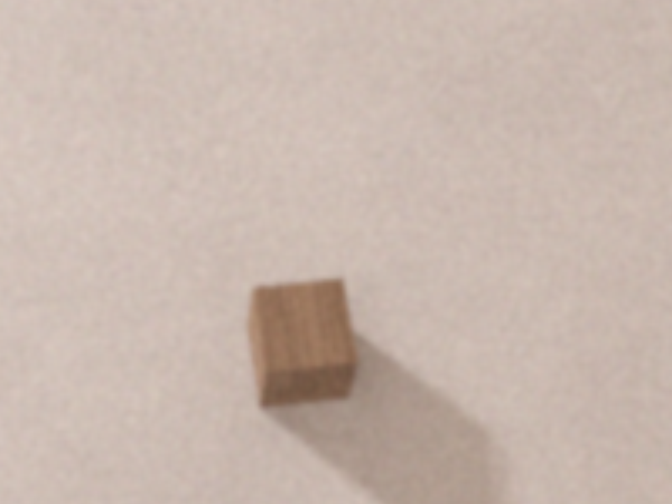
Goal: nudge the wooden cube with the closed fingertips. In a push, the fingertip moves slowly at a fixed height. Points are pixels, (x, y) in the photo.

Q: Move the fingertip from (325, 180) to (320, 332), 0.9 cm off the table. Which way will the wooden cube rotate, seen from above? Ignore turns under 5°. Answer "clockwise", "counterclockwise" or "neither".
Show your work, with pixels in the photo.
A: In the photo, it goes mostly down.
The center of mass is at (301, 343). Projected to the push's height, it's at (300, 347).
The push's line passes right of the center of mass.
Pushing down, right of the center of mass, turns it clockwise.
Answer: clockwise
